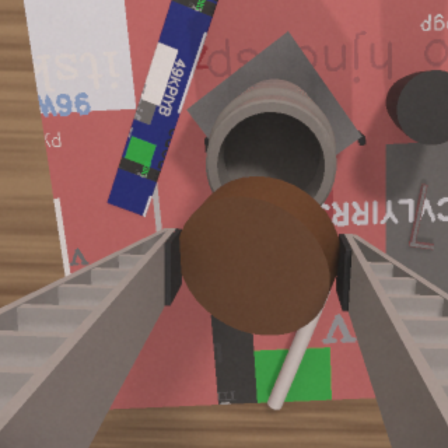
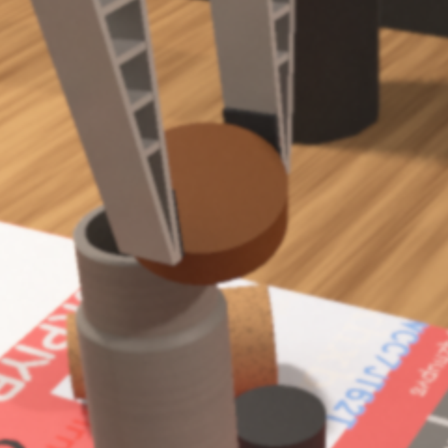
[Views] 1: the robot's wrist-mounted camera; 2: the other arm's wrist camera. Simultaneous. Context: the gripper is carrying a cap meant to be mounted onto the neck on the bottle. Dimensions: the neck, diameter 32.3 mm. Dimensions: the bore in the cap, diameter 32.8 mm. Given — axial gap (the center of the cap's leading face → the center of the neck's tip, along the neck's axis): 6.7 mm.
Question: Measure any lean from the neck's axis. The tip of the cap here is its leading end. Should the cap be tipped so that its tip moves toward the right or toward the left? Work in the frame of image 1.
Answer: Its tip should move toward the left.

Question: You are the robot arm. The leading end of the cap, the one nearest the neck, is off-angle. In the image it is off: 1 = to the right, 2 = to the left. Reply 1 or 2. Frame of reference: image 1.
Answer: 1

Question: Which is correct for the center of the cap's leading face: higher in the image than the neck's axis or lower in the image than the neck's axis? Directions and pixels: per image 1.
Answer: lower

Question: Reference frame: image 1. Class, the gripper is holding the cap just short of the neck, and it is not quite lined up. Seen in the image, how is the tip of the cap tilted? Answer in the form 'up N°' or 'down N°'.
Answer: up 12.5°

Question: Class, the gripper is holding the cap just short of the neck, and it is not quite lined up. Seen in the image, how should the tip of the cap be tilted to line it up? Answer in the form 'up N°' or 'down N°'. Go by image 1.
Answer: down 12.5°
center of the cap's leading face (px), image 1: (267, 245)
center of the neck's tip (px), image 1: (271, 166)
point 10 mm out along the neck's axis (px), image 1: (270, 173)
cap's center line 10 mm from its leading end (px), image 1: (253, 266)
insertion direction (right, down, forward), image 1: [0.00, -0.26, 0.97]
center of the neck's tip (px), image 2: (141, 226)
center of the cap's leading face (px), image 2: (204, 219)
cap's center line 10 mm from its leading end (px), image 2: (202, 190)
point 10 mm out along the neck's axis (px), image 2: (137, 188)
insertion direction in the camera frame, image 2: [0.11, 0.85, 0.51]
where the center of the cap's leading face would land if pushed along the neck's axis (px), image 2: (206, 246)
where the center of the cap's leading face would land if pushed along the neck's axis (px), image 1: (267, 237)

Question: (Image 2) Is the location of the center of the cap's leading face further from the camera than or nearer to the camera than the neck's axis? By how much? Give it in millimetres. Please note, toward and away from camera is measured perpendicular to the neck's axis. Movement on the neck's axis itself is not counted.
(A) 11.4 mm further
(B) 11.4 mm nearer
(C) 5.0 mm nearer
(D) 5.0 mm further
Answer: B

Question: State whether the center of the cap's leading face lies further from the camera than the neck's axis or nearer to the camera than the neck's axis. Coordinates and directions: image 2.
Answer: nearer
